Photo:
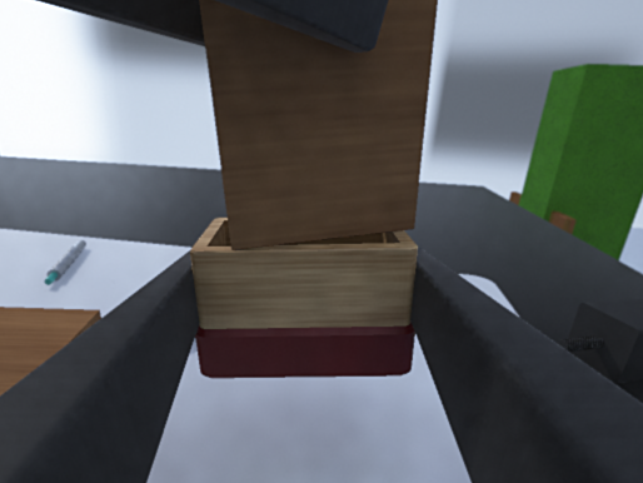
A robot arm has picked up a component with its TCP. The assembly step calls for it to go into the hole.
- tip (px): (315, 223)
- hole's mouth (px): (302, 230)
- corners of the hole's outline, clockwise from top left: (224, 220), (381, 217), (400, 242), (206, 246)
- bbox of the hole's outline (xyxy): [206, 217, 400, 246]
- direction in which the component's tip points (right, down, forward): [0.04, 0.88, 0.47]
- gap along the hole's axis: 2 mm
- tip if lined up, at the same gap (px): (302, 223)
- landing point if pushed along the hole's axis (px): (315, 230)
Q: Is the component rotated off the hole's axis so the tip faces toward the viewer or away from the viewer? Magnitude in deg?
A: away, 5°
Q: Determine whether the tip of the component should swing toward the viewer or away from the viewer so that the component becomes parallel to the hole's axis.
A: toward
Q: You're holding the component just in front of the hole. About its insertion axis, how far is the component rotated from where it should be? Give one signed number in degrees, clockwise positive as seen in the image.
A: -11°
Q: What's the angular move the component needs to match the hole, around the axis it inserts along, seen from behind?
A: 11 degrees clockwise
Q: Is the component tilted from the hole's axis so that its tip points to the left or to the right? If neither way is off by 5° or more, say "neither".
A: neither
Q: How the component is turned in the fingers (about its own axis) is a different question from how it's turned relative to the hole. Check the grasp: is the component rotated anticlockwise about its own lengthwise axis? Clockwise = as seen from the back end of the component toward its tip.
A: no
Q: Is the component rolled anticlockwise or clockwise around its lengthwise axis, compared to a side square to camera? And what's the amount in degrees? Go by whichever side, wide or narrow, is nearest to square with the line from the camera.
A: anticlockwise, 13°
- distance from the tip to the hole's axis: 3 mm
